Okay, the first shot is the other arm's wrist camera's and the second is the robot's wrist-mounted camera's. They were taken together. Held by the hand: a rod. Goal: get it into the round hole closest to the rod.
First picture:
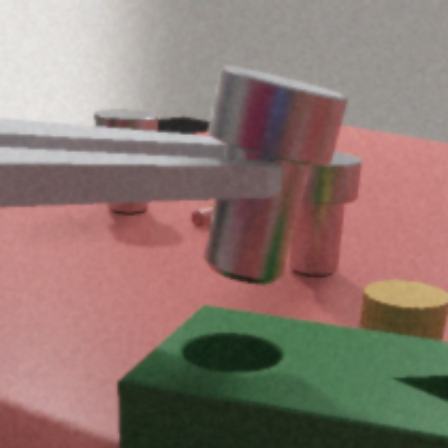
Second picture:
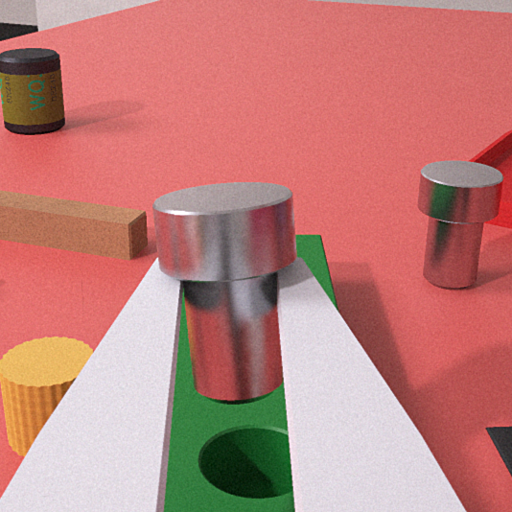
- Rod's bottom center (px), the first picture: (241,273)
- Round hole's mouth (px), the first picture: (232,351)
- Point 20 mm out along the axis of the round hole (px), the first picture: (235,273)
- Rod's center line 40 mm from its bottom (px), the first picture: (281,98)
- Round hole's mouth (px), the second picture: (256,459)
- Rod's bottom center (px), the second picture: (239,388)
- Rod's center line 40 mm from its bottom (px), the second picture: (223,212)
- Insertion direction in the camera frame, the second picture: [0.00, 0.91, 0.42]
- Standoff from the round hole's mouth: 0.0191 m
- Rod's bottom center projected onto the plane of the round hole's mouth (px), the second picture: (238,458)
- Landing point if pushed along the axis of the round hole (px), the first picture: (237,346)
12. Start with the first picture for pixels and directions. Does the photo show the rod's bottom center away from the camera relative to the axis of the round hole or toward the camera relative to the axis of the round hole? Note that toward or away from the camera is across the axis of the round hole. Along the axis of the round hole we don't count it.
Away
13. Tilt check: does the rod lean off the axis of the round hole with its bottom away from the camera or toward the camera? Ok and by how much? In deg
Toward, 2°
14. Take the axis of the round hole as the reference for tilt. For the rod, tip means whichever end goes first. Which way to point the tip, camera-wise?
Away from the camera.
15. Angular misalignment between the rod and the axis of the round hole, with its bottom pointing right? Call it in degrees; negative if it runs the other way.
-10
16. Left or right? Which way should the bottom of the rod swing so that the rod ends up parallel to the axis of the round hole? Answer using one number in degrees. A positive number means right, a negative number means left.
+10
